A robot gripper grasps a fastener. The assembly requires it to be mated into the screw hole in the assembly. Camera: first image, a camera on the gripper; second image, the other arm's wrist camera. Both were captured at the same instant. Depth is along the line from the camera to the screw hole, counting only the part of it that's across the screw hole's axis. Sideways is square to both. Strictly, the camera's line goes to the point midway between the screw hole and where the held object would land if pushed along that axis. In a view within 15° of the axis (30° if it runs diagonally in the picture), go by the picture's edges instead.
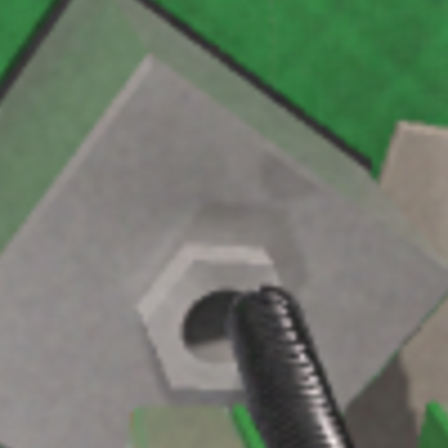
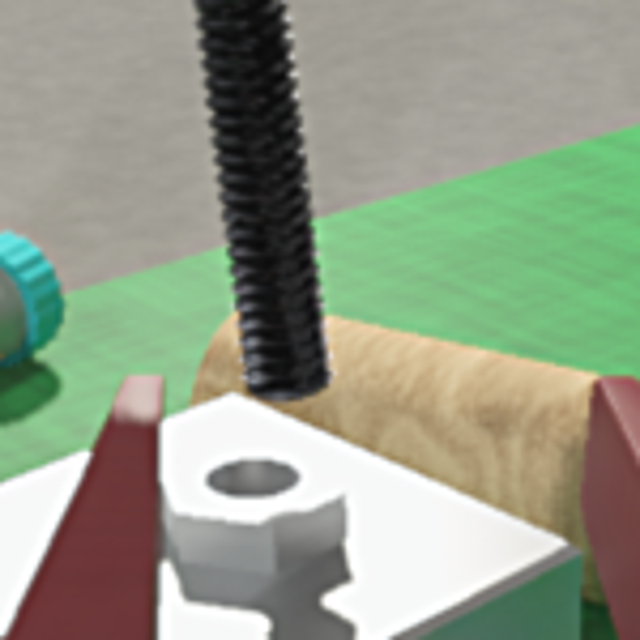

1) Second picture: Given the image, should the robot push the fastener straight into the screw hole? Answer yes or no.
No. Tilt the fastener's tail end 5° to the right, pivoting on its tip. Shift the fastener 3.4 mm to the left and 3.2 mm nearer to the camera. Then guide it straight in.
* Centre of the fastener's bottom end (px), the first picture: x=263, y=318
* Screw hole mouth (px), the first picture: x=221, y=327
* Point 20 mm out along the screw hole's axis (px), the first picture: x=262, y=406
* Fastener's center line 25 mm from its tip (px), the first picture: x=300, y=430
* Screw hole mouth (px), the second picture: x=252, y=478
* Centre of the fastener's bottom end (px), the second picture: x=289, y=384
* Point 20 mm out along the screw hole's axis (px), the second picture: x=244, y=261
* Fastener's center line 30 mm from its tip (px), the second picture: x=245, y=46
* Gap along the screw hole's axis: 7.3 mm
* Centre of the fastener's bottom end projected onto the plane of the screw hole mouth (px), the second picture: x=291, y=460
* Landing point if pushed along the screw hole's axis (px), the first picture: x=247, y=292
